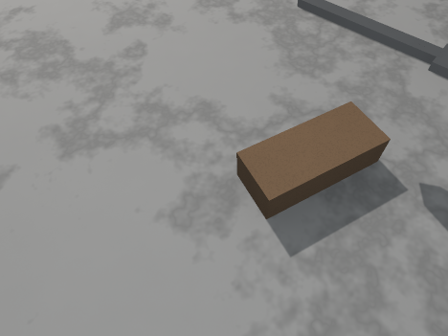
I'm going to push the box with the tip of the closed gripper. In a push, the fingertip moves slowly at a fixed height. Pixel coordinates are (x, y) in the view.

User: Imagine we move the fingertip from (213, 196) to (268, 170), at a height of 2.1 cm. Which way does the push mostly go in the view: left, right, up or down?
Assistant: right

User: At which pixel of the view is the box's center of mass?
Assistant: (311, 157)

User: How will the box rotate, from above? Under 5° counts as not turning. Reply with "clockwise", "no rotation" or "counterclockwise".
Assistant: no rotation
